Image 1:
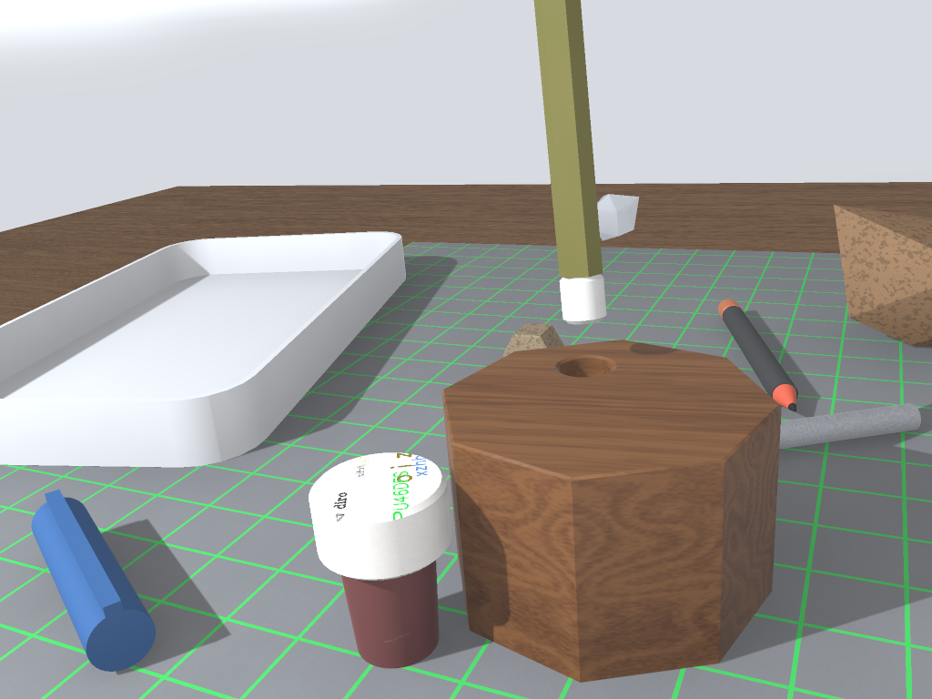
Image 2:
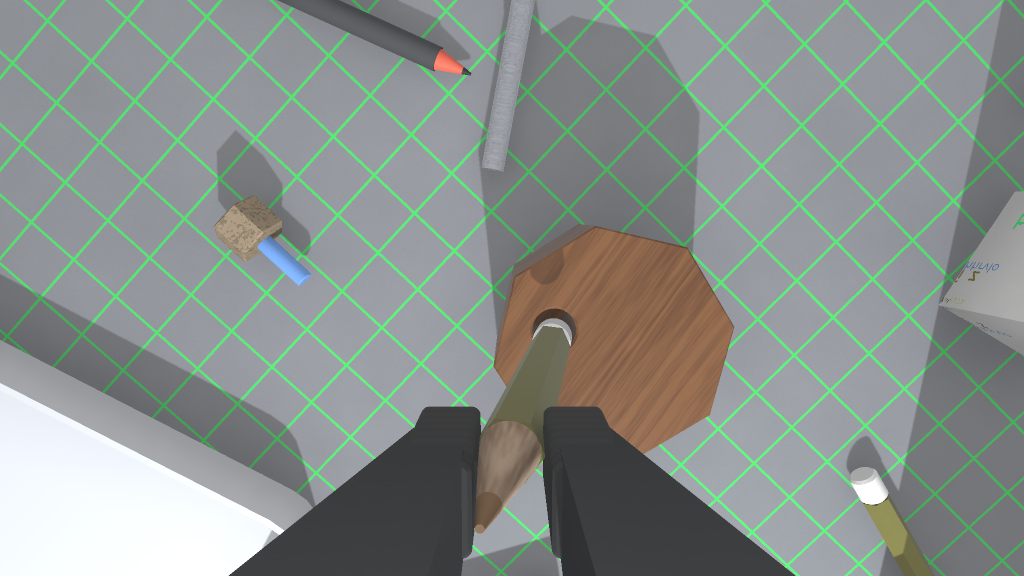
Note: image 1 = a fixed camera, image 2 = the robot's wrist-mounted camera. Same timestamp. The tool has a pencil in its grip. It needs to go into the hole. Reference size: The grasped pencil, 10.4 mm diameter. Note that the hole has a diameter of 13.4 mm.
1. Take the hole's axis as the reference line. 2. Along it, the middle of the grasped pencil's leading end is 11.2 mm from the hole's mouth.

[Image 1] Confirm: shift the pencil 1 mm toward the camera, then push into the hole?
No. Swing the pencil's back end 3 deg right and 8 deg toward the camera, pivoting on its leading end. Then make that move, and push it straight in.
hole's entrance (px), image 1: [585, 365]
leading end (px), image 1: [585, 320]
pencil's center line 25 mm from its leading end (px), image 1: [575, 216]
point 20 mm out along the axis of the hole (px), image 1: [583, 286]
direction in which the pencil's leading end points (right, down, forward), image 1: [0.11, 0.97, 0.21]
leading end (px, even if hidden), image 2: [553, 335]
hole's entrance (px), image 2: [554, 330]
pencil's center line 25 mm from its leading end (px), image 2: [546, 354]
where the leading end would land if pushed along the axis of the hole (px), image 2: [551, 328]
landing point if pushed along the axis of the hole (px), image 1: [586, 364]
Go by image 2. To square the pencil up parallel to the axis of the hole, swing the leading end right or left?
left
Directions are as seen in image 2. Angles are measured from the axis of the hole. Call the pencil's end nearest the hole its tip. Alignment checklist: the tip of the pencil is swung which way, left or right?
right
